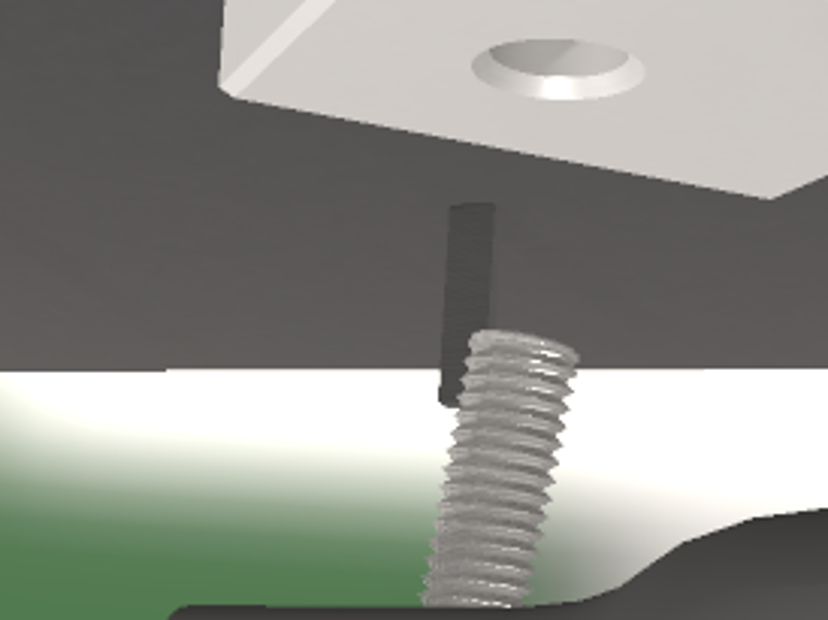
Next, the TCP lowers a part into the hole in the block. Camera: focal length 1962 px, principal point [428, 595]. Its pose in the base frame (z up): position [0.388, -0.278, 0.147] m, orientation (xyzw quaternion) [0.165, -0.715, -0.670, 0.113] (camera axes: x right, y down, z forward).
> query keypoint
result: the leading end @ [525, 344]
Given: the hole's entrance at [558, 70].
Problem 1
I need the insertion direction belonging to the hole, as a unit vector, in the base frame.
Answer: [0.00, 0.00, -1.00]
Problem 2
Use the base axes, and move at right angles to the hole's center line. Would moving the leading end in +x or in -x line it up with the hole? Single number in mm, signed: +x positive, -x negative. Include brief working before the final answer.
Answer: Move right ≈ 0.7 mm, along [-0.90, -0.43, 0.00]
Move away from the camera ≈ -4.0 mm, along [-0.43, 0.90, 0.00]
x: 0.7 × -0.9 + -4.0 × -0.43 = 1.1 mm
So: 1.1
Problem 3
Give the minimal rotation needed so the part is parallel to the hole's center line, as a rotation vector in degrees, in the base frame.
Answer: [3, -8, 0]
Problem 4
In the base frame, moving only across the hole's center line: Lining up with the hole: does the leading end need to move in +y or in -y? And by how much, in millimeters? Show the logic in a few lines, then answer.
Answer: Move right ≈ 0.7 mm, along [-0.90, -0.43, 0.00]
Move away from the camera ≈ -4.0 mm, along [-0.43, 0.90, 0.00]
y: 0.7 × -0.43 + -4.0 × 0.9 = -3.9 mm
So: 3.9 mm -y
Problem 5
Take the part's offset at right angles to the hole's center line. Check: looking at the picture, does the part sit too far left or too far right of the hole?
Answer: Too far left
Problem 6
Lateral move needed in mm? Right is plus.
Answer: 0.7 mm
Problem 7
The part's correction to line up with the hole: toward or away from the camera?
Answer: Toward
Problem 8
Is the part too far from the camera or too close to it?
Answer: Too far from the camera, by 4.0 mm.
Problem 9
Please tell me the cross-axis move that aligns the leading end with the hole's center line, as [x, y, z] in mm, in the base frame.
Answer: [1.1, -4.0, 0.0]
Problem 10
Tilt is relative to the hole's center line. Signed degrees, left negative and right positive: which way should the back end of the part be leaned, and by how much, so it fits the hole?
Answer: +8°
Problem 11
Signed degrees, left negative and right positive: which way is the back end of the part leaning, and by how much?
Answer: -8°
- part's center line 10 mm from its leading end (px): [480, 569]
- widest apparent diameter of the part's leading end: 110 px
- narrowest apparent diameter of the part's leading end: 23 px
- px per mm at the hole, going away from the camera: 8.3
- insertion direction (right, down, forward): [0.06, -1.00, 0.08]
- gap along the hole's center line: 10.8 mm
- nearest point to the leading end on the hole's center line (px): [544, 325]
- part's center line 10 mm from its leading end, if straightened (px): [512, 573]
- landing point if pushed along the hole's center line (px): [539, 101]
